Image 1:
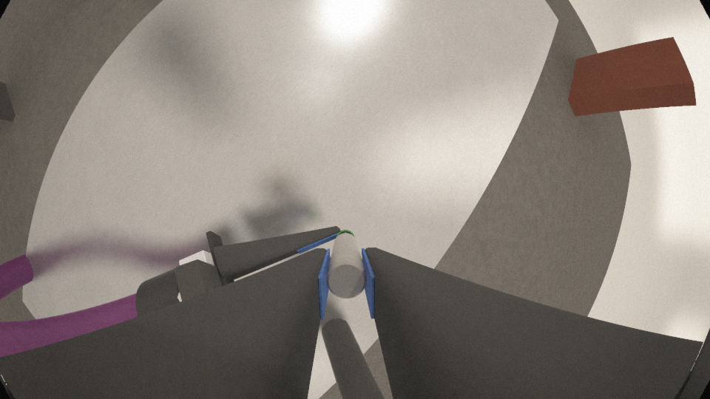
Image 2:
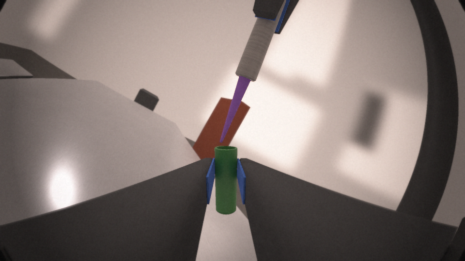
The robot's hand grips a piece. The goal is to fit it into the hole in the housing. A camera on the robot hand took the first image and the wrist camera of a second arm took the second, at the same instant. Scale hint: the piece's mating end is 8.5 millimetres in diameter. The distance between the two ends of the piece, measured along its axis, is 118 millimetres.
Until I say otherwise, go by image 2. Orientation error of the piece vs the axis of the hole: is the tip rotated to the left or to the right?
Left

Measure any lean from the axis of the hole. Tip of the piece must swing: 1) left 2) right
2

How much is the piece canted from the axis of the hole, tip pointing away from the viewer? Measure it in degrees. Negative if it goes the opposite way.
10

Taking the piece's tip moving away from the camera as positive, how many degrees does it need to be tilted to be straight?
-10°

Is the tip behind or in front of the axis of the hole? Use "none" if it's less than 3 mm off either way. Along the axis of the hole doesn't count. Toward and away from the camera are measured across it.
none

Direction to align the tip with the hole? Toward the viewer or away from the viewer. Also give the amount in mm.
Toward, 1.7 mm

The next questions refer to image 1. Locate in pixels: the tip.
(345, 233)

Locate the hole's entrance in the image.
(345, 238)

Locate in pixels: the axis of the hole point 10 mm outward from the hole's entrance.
(345, 236)

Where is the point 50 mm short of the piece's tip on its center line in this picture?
(345, 245)

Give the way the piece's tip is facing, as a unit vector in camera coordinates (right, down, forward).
[-0.04, -0.01, 1.00]

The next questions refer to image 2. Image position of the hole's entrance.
(226, 147)

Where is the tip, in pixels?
(221, 142)

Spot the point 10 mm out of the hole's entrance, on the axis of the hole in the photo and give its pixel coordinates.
(226, 133)

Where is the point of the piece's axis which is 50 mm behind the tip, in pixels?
(246, 74)

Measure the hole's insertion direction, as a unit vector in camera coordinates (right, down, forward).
[-0.01, 1.00, 0.07]

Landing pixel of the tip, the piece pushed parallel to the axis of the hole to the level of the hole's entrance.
(220, 147)

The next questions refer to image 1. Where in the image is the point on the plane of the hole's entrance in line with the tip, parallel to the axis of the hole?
(345, 234)
